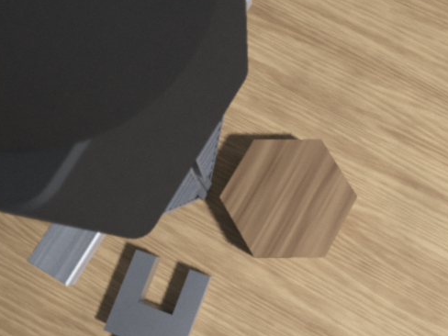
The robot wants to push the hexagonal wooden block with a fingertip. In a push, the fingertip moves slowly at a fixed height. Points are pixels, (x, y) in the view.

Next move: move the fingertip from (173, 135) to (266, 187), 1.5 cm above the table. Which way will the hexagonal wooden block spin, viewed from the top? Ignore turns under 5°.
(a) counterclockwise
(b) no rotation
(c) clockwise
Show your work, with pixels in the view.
In the view, it goes mostly right.
The center of mass is at (286, 200).
The push's line passes through the center of mass.
Pushing right, through the center of mass, slides it with almost no turn.
Answer: b
